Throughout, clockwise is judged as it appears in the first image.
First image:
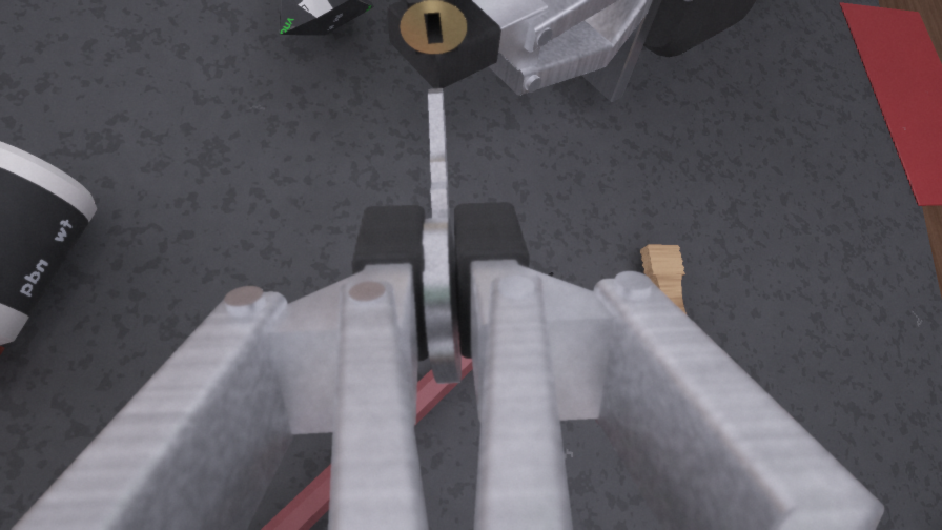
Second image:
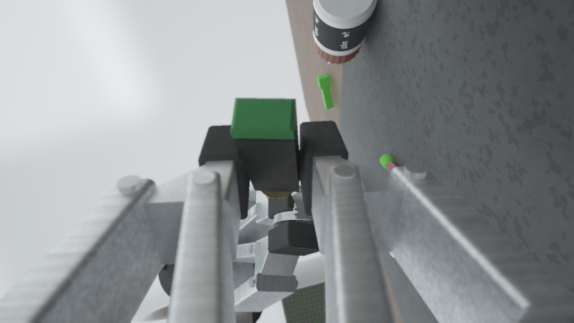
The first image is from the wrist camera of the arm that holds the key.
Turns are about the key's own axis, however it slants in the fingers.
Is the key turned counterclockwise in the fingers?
Yes

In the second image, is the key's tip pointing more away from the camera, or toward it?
Toward

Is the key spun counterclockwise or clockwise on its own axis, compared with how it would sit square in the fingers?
Counterclockwise
